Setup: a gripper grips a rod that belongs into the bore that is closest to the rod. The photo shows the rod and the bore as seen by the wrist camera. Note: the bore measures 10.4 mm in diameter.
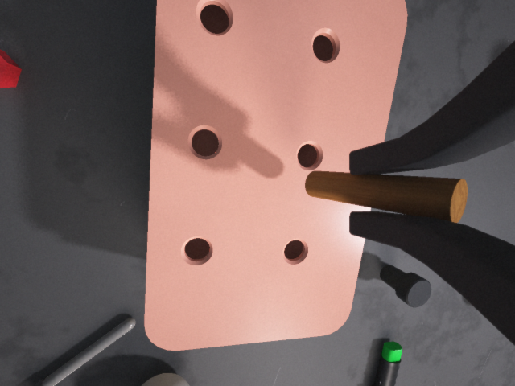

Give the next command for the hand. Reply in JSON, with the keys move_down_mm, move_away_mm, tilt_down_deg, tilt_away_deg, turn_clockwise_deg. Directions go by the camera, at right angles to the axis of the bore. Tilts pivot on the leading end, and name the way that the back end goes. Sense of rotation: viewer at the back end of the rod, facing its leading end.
{"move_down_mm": -10.9, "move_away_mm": 2.7, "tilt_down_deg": 4, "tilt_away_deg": -18, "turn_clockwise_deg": 0}
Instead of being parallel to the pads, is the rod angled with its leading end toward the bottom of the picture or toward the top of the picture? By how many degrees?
7° up
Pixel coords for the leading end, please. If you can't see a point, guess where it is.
(314, 183)
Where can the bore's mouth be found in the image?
(309, 155)
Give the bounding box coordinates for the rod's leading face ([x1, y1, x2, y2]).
[304, 170, 323, 196]
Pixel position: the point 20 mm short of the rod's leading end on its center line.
(364, 189)
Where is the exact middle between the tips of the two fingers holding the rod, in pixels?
(361, 193)
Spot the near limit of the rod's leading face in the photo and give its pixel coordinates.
(305, 182)
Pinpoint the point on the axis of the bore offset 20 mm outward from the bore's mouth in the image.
(336, 156)
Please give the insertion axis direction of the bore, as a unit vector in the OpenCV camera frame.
[-0.23, -0.17, 0.96]
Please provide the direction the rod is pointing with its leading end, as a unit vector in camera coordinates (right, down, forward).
[-0.53, -0.13, 0.84]
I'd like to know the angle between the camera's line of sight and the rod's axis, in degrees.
47
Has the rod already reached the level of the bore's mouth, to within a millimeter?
no
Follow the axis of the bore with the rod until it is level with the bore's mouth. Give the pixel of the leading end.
(299, 179)
